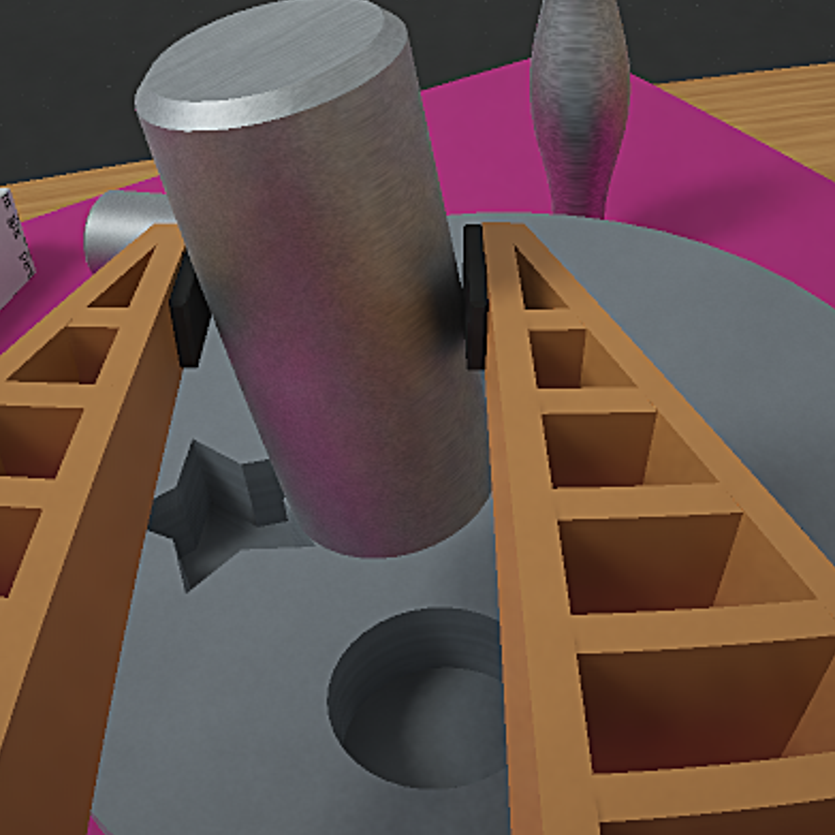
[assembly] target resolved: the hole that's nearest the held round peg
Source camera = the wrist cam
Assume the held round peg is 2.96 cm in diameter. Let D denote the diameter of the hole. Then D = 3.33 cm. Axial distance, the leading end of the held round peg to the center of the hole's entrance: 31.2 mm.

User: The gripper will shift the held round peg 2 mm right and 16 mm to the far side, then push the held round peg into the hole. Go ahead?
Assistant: No. That move goes the wrong way. Tilt the held round peg's top 7° right, pivoting on its lower end. Move the held round peg 2 mm right and 16 mm to the near side. Then slide it straight in.
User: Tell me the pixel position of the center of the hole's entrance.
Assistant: x=436, y=693
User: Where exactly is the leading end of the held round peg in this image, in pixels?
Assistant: x=394, y=484
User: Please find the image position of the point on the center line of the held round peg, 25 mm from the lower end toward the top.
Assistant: x=353, y=350
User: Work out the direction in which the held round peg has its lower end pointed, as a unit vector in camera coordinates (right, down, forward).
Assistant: [0.19, 0.82, 0.55]
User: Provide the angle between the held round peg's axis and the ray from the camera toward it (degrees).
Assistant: 44
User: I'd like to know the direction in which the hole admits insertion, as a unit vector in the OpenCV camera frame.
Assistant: [0.07, 0.83, 0.55]
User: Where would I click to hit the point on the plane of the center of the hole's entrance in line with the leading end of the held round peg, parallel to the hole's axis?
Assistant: x=411, y=614
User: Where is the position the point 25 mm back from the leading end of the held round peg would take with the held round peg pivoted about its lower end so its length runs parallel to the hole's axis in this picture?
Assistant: x=377, y=347
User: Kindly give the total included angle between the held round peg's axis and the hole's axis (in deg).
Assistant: 7
